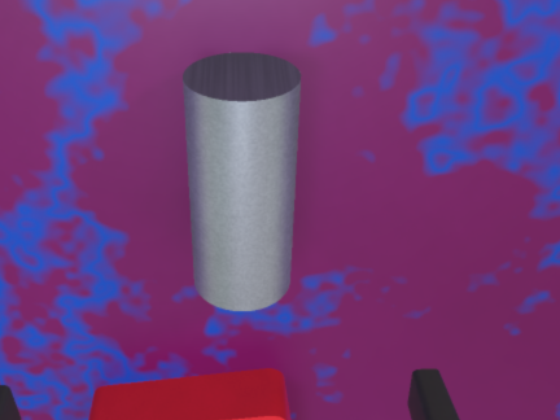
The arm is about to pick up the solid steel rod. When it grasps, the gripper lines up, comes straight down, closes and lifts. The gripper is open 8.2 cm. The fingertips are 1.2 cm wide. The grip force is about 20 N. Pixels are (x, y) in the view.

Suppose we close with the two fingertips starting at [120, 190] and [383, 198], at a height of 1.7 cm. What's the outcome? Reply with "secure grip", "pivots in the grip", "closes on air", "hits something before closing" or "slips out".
secure grip
